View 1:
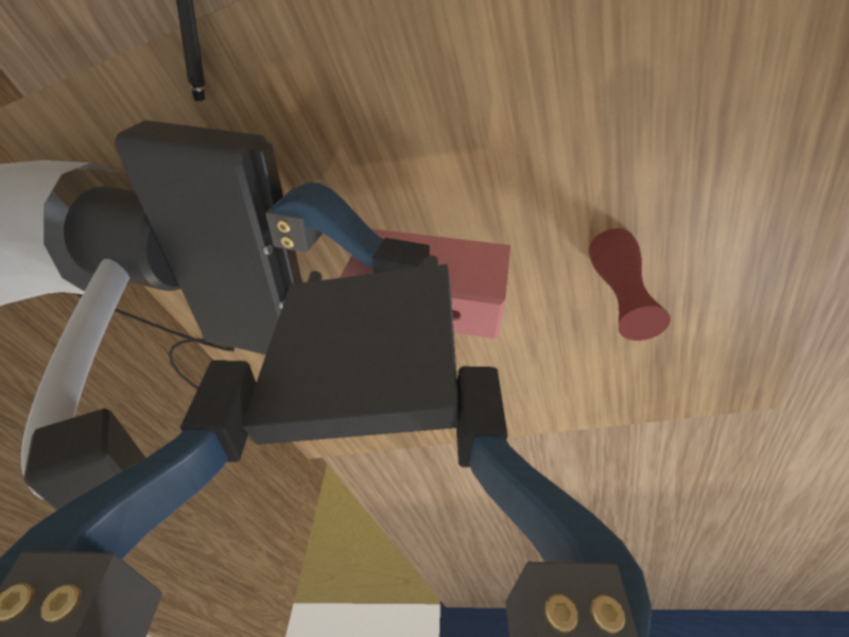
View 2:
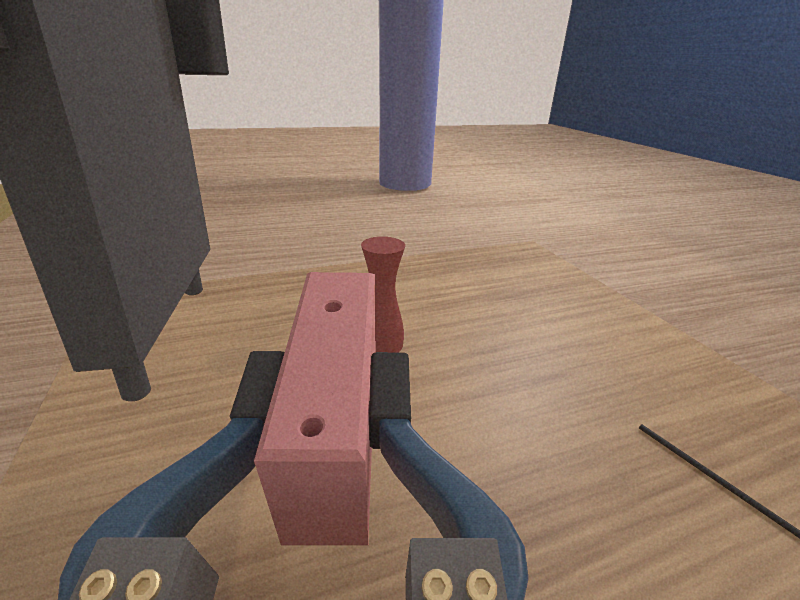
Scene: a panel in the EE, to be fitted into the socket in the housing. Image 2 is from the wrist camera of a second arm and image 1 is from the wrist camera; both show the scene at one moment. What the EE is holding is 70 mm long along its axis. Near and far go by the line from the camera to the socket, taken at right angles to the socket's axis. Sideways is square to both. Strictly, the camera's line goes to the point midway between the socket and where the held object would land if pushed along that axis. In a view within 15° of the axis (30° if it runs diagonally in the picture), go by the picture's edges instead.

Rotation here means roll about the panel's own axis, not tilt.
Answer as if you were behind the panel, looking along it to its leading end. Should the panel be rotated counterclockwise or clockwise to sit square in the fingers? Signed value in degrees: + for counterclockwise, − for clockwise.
-11
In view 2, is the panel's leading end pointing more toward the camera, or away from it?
Away
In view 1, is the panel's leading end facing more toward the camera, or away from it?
Away
